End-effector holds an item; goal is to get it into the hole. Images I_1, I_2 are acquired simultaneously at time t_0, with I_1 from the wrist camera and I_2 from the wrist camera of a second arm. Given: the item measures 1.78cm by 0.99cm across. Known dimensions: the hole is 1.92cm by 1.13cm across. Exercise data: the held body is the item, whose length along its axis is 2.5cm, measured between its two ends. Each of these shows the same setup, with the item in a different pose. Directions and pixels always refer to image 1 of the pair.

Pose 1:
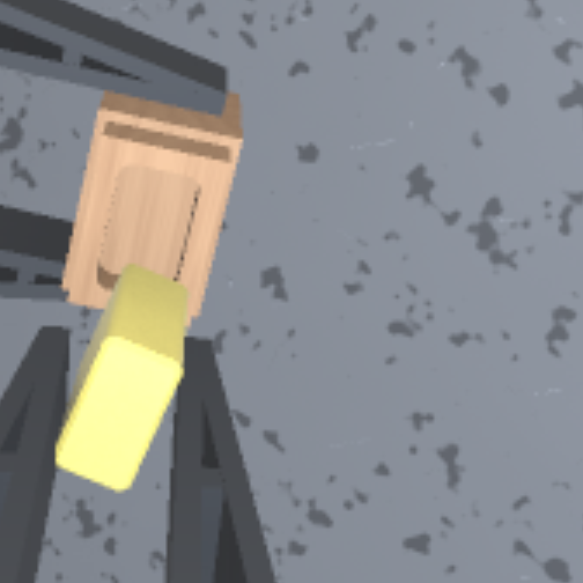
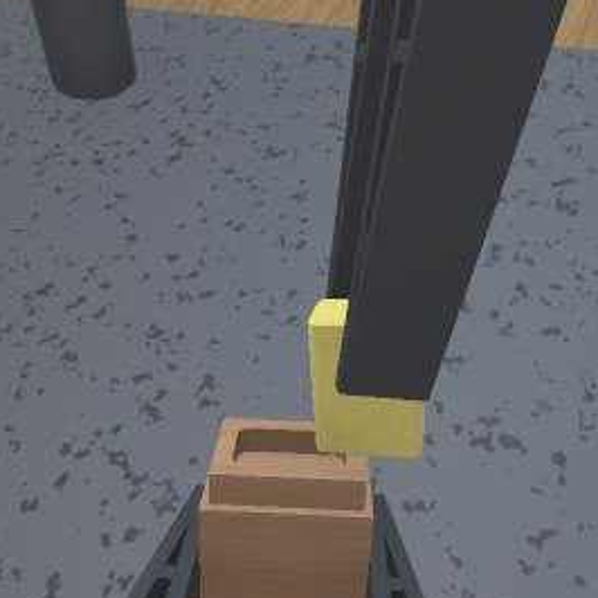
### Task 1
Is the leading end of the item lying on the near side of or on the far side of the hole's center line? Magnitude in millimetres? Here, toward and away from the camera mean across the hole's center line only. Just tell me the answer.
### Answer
far side, 14 mm
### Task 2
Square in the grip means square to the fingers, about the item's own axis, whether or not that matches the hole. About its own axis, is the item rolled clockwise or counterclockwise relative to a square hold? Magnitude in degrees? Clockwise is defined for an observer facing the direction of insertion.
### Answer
clockwise, 19°
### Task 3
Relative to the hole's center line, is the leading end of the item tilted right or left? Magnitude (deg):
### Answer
right, 1°
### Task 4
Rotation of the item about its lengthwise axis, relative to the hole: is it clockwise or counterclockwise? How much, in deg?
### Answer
clockwise, 11°
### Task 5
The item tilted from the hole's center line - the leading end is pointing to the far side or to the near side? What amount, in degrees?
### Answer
far side, 6°

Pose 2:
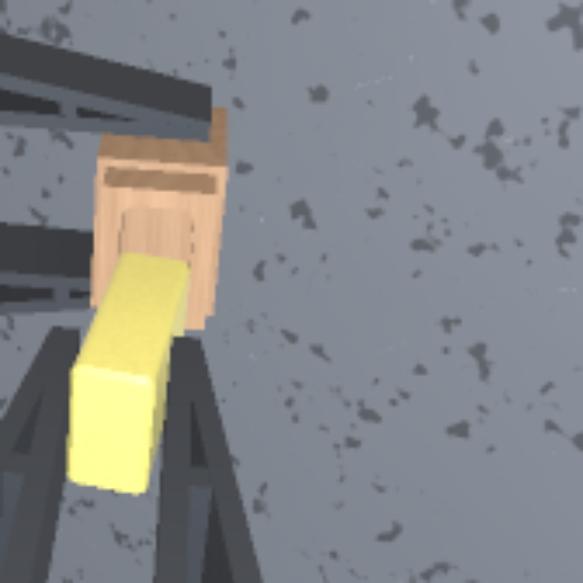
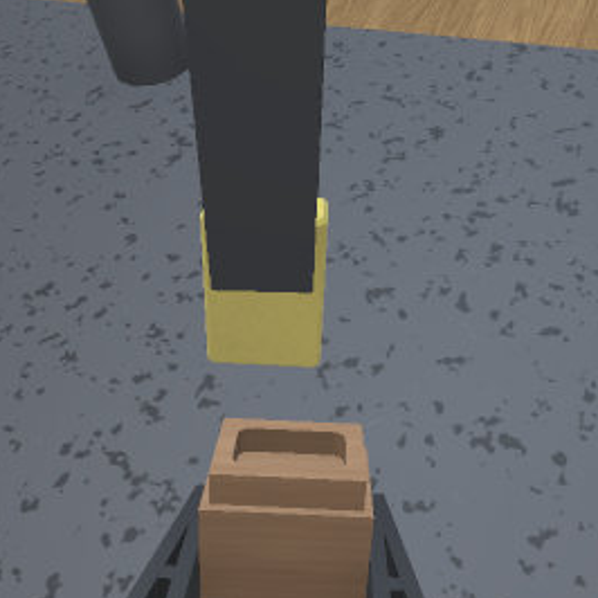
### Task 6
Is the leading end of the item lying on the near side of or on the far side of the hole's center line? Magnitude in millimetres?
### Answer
near side, 5 mm
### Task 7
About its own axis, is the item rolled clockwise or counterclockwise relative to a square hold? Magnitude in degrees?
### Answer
0°
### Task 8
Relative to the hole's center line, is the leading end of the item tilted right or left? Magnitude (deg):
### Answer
right, 8°
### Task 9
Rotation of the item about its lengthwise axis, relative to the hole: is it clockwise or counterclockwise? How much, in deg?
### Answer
0°
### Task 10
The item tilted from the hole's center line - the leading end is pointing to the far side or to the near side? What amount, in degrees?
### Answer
0°

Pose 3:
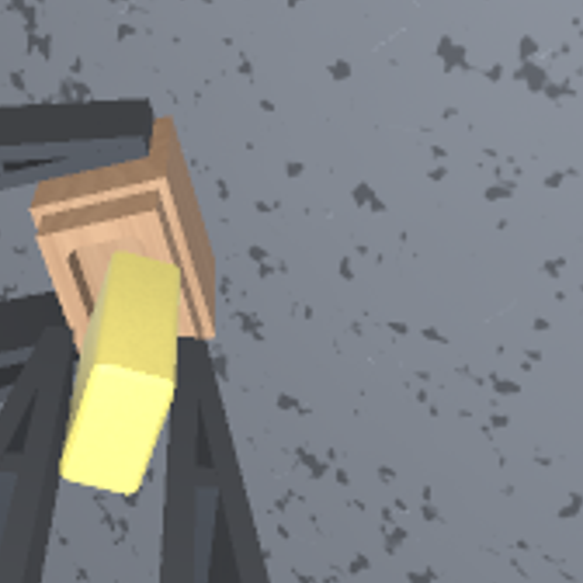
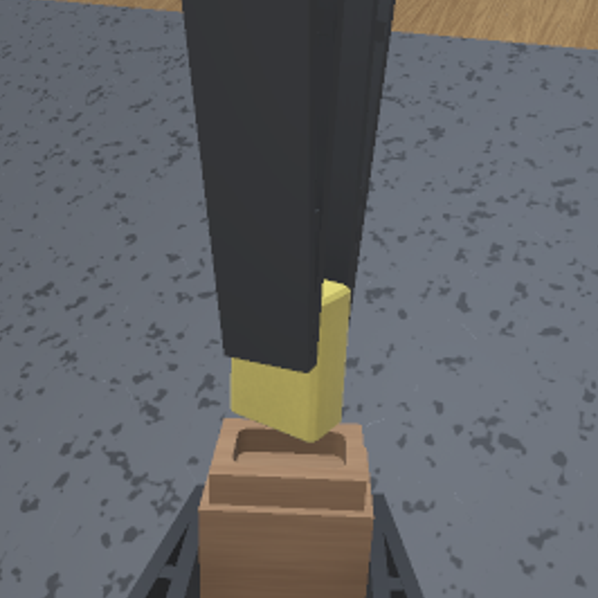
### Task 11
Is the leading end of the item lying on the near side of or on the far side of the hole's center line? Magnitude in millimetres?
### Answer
near side, 2 mm
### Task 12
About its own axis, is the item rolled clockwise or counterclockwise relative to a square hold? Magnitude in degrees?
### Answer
clockwise, 12°
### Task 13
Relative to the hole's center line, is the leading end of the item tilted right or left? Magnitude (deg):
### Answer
0°
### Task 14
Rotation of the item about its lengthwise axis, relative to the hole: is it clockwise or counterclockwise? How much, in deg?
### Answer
clockwise, 32°
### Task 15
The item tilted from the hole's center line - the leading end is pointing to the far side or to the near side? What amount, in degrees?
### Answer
0°
